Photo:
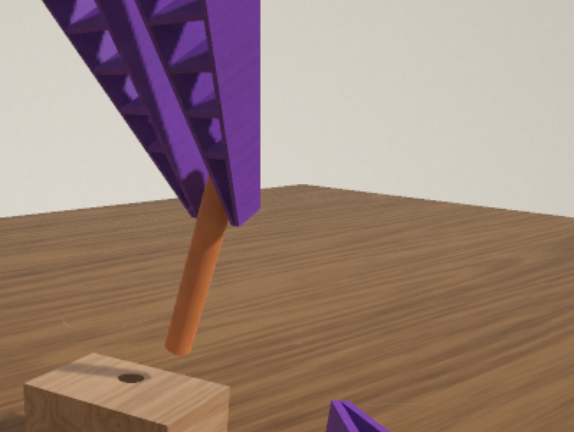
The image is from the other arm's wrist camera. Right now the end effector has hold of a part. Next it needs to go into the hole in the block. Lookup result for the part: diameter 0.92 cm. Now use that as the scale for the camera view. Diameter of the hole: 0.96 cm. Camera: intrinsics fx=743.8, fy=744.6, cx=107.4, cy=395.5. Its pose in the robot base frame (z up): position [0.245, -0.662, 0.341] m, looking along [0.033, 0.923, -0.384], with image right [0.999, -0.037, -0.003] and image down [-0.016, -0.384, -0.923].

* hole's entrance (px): [131, 378]
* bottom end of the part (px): [177, 348]
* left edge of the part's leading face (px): [166, 346]
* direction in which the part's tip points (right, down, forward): [-0.15, 0.73, 0.67]
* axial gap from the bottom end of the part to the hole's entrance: 13.1 mm
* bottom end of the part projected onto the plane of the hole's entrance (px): [176, 383]
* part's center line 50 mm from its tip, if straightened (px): [182, 198]
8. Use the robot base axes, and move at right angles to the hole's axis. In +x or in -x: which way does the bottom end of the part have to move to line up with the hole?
-x
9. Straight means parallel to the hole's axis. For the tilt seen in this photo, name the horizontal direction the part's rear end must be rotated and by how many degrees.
Left, 10°
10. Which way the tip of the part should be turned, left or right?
It should be turned to the right.
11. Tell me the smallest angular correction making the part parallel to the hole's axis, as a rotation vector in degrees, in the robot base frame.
[-20, -8, 0]
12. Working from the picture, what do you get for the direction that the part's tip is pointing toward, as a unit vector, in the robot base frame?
[-0.14, 0.34, -0.93]
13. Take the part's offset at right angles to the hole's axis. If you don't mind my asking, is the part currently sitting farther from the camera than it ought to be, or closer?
closer
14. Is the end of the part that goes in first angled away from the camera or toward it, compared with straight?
away
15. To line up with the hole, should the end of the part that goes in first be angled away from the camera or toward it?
toward
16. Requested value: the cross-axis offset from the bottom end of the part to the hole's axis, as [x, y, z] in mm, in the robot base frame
[-15.4, 6.1, 0.0]
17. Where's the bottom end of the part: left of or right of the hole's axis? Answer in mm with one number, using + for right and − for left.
15.9
